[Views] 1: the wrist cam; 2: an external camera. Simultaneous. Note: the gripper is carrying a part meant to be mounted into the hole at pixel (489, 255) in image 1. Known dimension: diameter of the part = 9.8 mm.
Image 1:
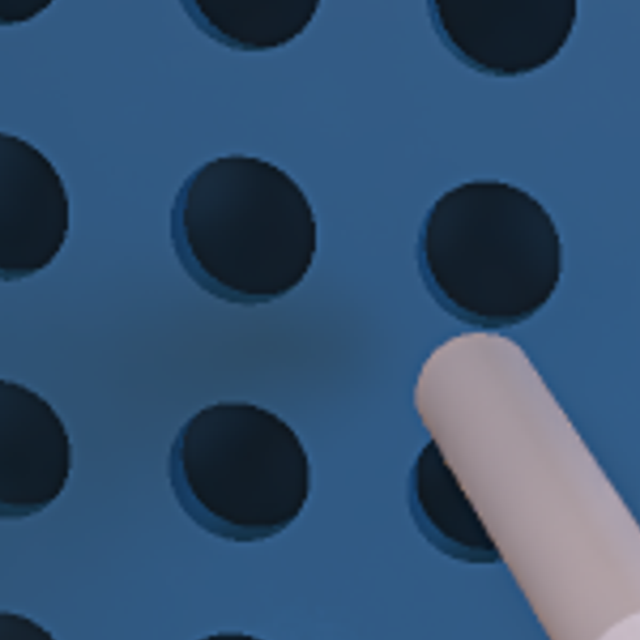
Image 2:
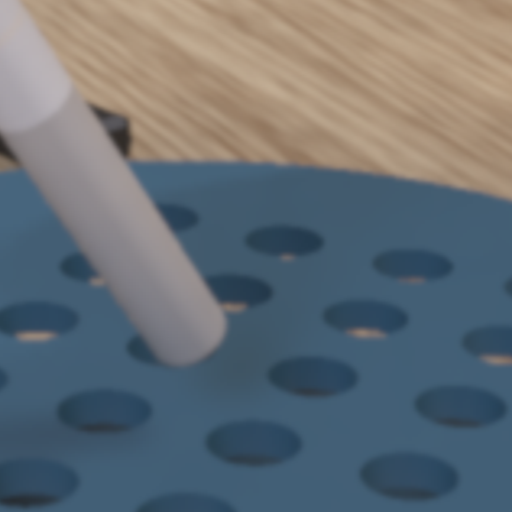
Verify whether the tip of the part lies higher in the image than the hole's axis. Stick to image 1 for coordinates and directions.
No
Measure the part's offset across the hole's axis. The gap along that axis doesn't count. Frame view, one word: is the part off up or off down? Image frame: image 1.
down
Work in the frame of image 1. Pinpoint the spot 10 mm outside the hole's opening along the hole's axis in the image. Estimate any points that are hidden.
(473, 273)
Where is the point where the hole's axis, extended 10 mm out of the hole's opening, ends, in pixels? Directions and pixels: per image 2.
(255, 370)
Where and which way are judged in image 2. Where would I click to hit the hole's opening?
(253, 442)
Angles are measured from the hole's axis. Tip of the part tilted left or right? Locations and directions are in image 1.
Left
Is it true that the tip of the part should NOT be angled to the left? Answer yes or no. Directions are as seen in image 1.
yes
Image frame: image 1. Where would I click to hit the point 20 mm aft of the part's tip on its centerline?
(553, 515)
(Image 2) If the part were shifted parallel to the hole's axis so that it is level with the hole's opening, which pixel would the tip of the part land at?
(191, 431)
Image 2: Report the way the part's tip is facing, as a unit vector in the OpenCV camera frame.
[0.38, 0.63, 0.67]
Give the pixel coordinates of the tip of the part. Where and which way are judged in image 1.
(471, 382)
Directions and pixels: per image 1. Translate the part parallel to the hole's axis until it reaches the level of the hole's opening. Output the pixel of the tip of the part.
(490, 353)
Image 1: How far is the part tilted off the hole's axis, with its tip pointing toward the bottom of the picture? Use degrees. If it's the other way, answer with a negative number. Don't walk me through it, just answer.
-19.8
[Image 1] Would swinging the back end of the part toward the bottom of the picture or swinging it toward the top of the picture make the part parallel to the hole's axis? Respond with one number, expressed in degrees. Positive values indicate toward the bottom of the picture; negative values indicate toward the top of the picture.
-19.8
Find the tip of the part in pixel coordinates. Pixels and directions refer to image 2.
(192, 338)
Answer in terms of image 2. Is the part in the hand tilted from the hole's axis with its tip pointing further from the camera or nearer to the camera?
Further
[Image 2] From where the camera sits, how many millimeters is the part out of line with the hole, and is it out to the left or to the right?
8 mm, to the left
